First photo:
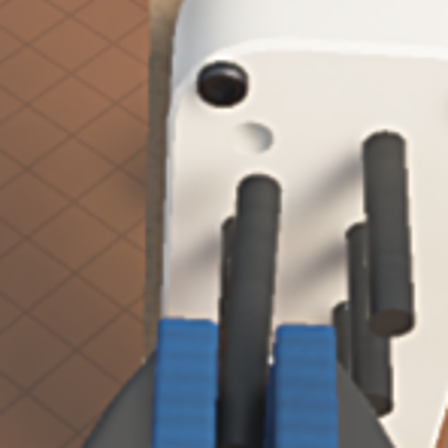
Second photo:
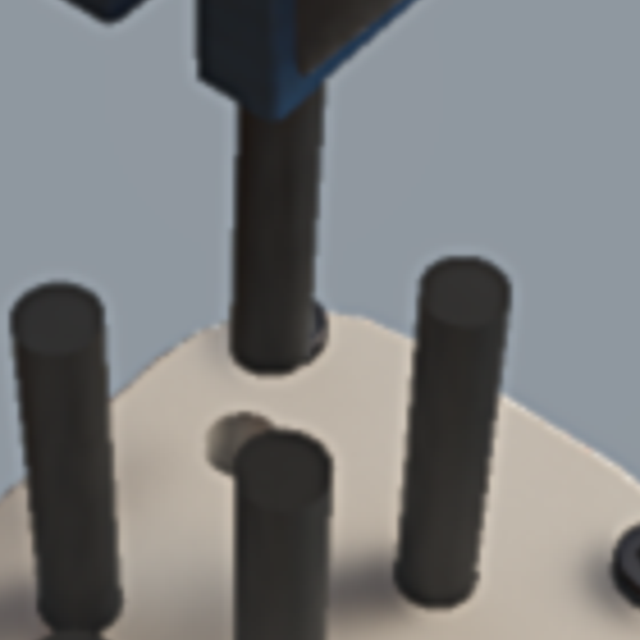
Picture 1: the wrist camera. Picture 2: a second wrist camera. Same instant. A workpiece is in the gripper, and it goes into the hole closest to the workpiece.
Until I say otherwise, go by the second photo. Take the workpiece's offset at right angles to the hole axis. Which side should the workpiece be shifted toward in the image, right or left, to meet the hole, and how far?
Left, 1.5 mm
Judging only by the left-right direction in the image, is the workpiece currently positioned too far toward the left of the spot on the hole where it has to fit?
No
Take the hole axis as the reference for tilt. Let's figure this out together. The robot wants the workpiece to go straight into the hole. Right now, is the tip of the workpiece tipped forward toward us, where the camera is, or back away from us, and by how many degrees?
Forward toward us, 6 degrees.
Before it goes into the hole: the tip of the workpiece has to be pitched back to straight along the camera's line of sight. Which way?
Away from the lens
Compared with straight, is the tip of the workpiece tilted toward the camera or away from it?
The tip is tilted 6° toward the camera.
